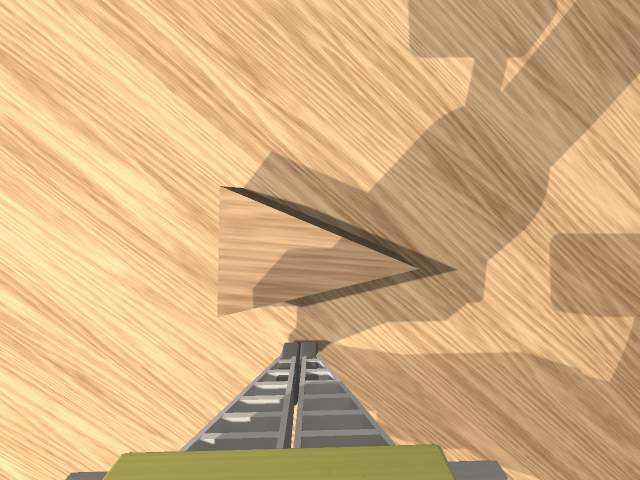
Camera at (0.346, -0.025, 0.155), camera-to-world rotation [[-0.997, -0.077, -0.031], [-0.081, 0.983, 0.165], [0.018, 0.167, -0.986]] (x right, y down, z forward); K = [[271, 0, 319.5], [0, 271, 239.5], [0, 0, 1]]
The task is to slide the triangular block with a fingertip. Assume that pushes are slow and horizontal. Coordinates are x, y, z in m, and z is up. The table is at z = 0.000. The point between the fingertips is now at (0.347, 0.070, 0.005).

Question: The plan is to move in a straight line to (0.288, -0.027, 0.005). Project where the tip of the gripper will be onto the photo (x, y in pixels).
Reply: (420, 198)

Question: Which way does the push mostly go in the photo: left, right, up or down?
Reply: up

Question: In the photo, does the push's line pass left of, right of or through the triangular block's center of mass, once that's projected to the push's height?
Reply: Right of it

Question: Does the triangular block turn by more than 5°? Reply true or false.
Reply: true
